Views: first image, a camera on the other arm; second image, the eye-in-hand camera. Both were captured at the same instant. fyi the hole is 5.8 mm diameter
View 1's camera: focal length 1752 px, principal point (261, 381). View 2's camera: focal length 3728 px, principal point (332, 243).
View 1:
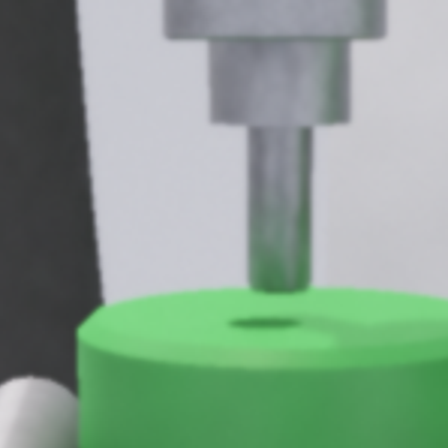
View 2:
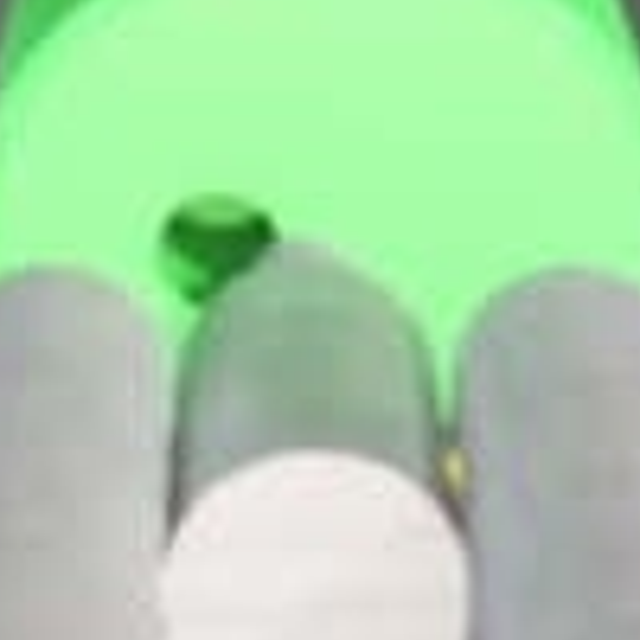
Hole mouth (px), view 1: (264, 323)
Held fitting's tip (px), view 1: (279, 290)
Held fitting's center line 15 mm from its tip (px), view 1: (279, 97)
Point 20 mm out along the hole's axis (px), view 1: (264, 58)
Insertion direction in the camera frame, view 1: [0.00, 0.98, 0.20]
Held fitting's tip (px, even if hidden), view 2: (303, 284)
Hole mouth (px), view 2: (218, 251)
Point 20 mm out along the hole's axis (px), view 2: (213, 407)
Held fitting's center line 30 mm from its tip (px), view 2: (313, 544)
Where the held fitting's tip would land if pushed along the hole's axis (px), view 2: (302, 270)
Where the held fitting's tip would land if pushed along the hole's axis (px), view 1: (279, 315)

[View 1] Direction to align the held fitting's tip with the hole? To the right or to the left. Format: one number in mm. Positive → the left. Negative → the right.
1.2

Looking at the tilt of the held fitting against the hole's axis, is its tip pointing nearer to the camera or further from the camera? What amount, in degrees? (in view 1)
0 degrees

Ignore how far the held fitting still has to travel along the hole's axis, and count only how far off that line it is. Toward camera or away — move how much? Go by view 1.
3.7 mm toward the camera.

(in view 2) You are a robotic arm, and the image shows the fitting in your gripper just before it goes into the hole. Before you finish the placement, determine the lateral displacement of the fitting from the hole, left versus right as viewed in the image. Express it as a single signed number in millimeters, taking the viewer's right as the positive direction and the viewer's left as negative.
+3.8 mm

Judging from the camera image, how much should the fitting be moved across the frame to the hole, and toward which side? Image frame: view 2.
3.8 mm toward the left
